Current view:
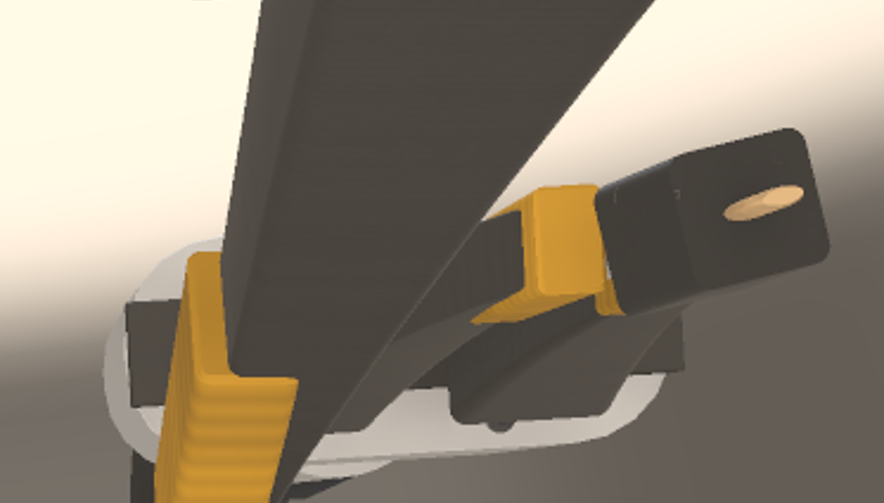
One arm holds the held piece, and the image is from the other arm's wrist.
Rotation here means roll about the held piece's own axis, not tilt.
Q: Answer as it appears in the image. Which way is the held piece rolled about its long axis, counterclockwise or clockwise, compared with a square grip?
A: Counterclockwise
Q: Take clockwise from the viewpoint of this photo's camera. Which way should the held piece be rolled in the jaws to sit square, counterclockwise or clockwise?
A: Clockwise
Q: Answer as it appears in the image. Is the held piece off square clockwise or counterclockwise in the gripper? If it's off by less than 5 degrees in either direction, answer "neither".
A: Counterclockwise
